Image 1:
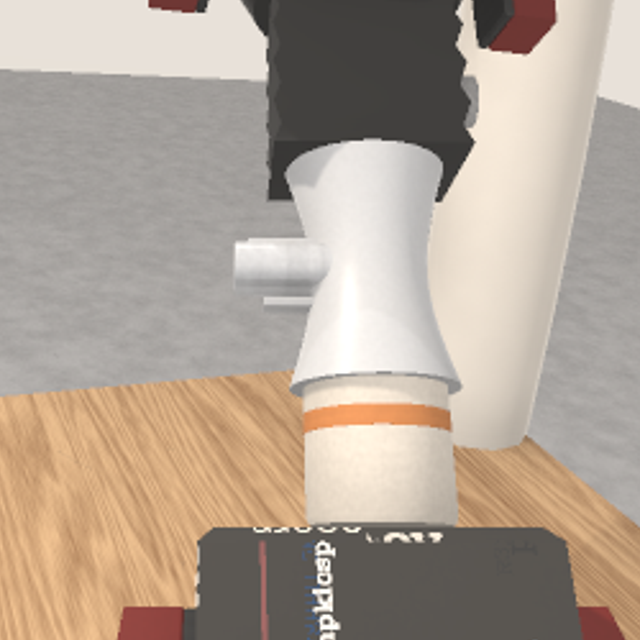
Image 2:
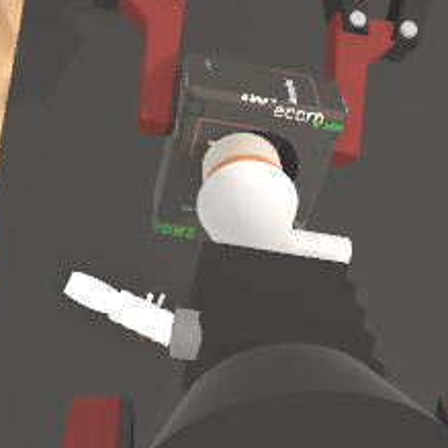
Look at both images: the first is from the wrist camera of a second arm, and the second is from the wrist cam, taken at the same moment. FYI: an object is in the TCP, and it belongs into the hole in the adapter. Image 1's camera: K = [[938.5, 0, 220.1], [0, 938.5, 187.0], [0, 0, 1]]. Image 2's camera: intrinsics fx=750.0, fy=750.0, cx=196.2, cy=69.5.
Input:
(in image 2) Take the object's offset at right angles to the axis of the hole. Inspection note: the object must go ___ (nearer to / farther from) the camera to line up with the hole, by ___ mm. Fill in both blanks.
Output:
Farther from, 3.0 mm

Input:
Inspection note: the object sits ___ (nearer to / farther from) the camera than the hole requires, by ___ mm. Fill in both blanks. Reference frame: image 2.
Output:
Nearer to, 3.0 mm

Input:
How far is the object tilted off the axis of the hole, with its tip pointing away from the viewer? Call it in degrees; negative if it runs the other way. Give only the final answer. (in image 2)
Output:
6

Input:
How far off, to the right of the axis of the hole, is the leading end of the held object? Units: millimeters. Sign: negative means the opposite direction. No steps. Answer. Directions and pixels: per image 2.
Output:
-3.6

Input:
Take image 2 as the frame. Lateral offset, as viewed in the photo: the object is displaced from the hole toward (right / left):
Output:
Left

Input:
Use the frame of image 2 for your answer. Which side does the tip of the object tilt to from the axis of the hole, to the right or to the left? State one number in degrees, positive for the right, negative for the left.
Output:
-1

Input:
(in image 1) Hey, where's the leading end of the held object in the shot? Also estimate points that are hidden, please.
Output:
[381, 526]

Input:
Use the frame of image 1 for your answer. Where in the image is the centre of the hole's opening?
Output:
[346, 549]

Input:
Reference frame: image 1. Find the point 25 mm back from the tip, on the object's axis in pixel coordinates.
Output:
[371, 330]

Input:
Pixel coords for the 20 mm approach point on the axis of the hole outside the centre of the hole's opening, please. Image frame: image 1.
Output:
[336, 392]

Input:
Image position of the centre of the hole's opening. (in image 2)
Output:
[255, 167]

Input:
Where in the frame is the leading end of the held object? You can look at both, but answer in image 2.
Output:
[240, 165]

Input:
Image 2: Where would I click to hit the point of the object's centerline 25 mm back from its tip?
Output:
[250, 225]

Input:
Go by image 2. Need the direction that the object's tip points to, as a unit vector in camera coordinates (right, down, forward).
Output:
[-0.03, -0.39, 0.92]

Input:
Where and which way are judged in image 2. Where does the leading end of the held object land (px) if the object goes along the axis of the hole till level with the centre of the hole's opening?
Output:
[240, 159]

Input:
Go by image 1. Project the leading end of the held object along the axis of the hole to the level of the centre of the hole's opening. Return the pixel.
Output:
[383, 547]

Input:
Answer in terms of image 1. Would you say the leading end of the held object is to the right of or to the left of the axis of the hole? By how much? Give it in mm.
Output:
4.6 mm right

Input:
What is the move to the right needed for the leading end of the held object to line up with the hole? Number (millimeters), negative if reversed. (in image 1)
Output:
-4.6

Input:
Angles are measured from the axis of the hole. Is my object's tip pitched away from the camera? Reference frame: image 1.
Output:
Yes.

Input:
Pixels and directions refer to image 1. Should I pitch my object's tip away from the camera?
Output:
No.
